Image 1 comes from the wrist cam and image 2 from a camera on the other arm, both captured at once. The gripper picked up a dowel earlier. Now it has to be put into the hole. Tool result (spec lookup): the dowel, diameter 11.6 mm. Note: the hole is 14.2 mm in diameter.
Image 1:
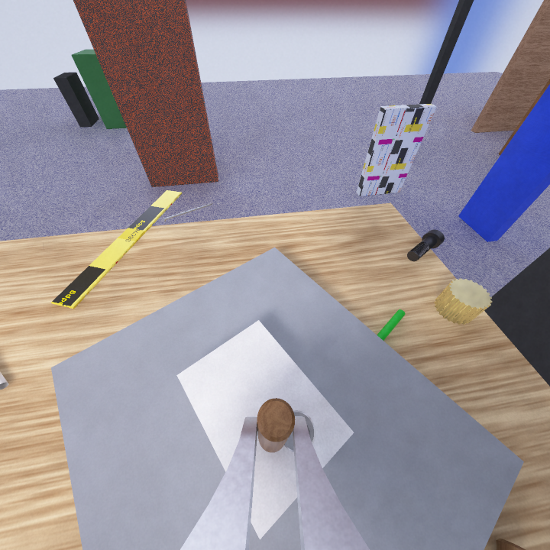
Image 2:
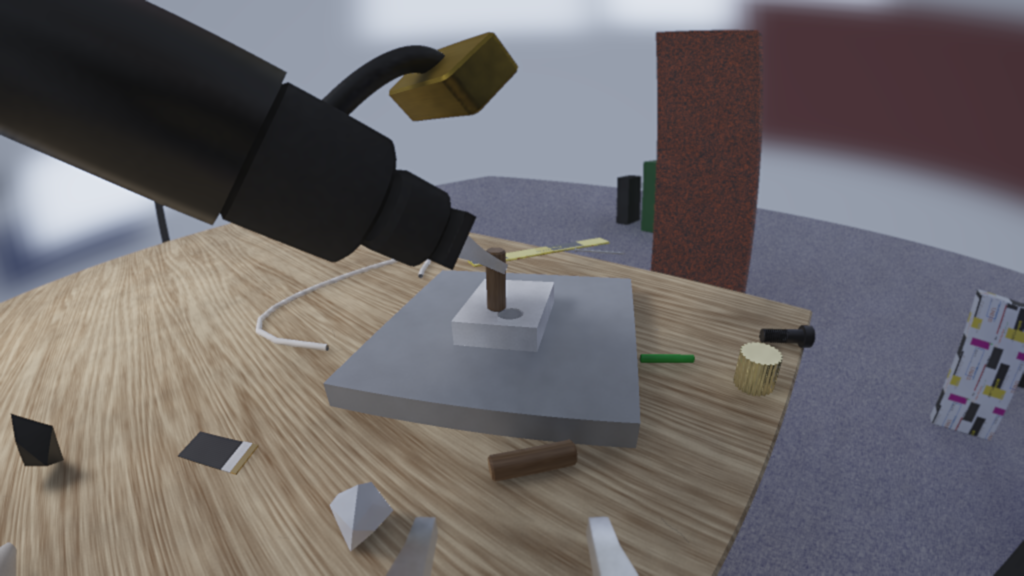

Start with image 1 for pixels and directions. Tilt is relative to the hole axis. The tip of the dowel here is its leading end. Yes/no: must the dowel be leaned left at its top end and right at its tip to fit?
yes
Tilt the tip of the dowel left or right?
Right
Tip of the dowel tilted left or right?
Left
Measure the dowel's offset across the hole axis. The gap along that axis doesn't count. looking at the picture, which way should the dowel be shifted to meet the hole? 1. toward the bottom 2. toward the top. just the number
2
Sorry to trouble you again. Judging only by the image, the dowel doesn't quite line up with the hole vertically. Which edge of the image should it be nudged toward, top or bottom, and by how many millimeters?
Top, 2 mm
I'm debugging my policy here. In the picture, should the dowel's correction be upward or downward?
Upward
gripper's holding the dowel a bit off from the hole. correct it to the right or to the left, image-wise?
to the right
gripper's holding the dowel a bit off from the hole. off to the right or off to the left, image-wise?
to the left
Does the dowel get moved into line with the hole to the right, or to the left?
right
